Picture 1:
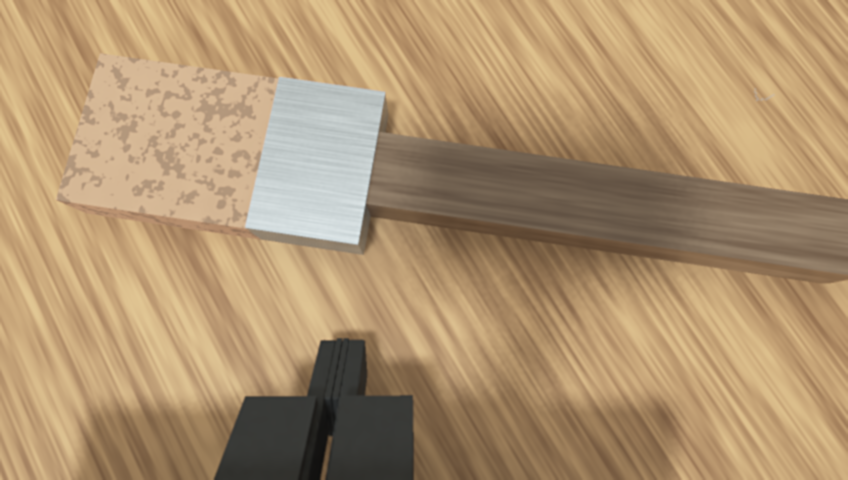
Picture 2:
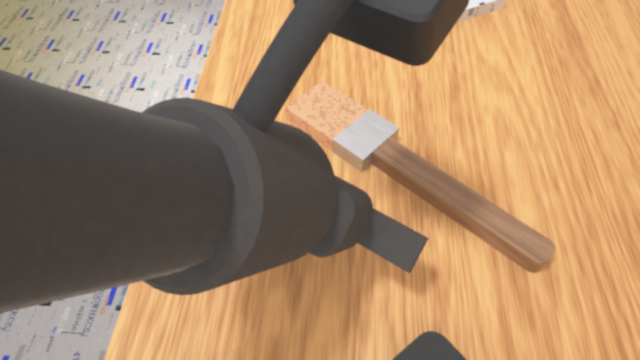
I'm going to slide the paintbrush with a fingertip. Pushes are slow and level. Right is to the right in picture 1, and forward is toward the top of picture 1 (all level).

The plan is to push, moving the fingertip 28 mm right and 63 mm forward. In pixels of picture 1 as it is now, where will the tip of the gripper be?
[460, 102]

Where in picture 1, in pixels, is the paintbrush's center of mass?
[405, 179]

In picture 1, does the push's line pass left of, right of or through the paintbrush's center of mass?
Right of it

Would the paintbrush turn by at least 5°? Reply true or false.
true

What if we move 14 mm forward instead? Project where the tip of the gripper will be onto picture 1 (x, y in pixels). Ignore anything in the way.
[346, 295]
